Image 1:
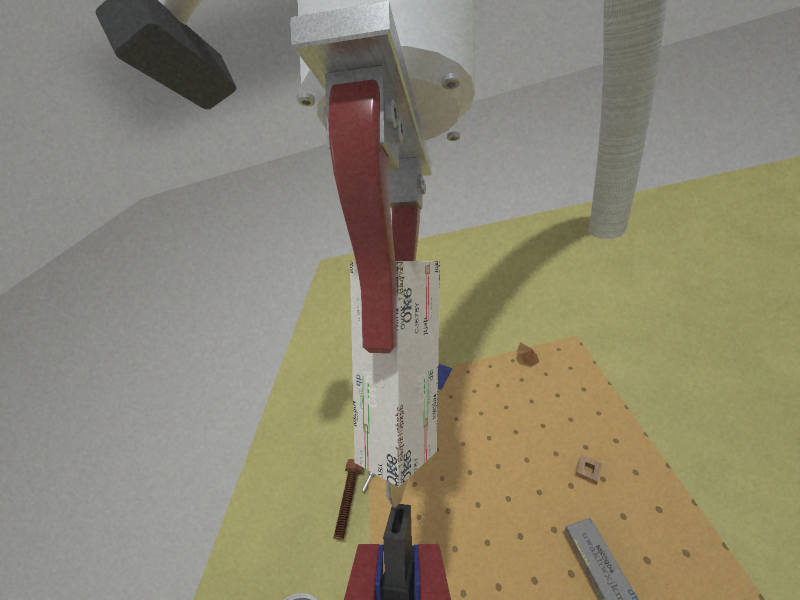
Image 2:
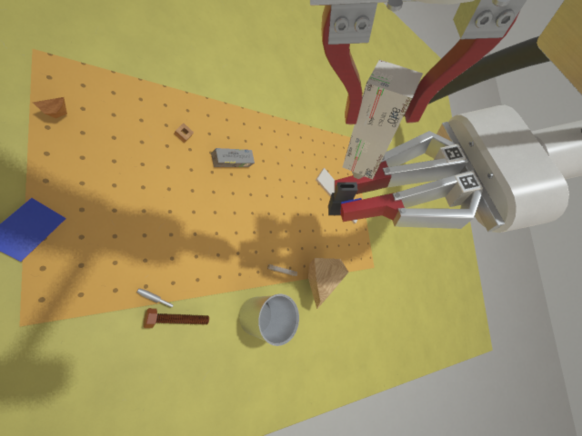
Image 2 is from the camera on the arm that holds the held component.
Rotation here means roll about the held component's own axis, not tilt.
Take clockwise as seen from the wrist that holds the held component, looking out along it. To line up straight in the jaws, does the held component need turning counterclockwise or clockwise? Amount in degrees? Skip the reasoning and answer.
27 degrees counterclockwise
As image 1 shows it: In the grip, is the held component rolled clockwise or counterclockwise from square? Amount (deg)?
27 degrees clockwise
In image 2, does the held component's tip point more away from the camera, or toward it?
Away
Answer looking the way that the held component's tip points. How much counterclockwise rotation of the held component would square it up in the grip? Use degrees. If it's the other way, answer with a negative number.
27
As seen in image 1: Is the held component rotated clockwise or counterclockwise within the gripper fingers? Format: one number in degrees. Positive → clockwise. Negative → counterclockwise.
27
